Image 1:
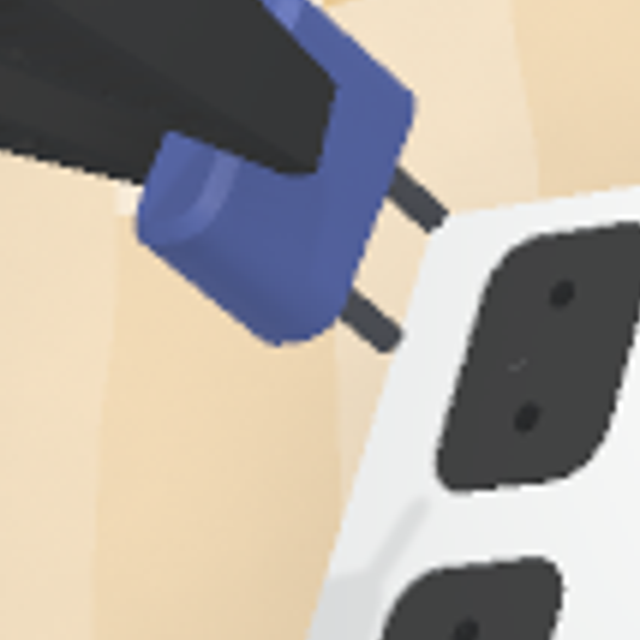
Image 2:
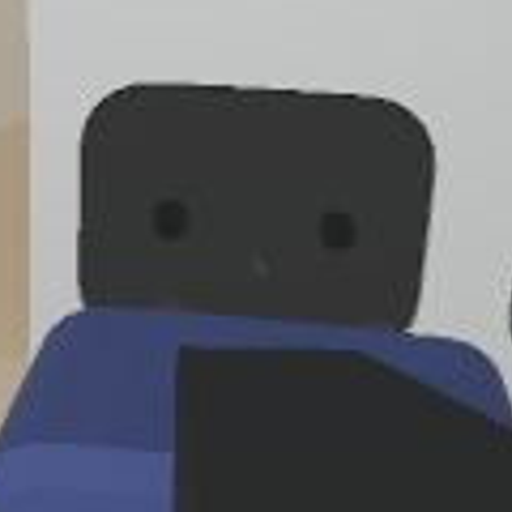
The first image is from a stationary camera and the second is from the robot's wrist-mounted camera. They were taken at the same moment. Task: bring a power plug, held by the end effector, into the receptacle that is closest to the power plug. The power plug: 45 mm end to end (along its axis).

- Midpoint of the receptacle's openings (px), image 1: [544, 355]
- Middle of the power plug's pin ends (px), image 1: [414, 280]
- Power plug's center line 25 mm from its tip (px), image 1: [303, 185]
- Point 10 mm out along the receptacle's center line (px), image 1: [500, 324]
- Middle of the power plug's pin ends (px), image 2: [275, 329]
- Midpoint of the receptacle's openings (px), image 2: [254, 225]
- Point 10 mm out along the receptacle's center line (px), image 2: [257, 256]
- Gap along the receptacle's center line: 2.67 cm
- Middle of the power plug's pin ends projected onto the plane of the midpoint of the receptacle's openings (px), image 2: [265, 235]
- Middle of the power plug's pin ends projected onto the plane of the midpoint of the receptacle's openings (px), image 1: [536, 364]

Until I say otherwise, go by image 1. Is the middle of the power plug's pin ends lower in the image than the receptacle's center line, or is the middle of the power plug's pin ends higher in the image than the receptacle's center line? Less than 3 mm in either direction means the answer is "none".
none

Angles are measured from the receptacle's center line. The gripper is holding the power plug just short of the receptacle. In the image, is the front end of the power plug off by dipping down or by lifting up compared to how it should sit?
down

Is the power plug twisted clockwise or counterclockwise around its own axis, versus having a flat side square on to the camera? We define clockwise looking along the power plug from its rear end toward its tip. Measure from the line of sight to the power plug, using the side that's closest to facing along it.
Counterclockwise

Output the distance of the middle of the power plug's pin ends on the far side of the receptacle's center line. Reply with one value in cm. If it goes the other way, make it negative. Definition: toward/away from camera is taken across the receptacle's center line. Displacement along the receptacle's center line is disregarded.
+0.03
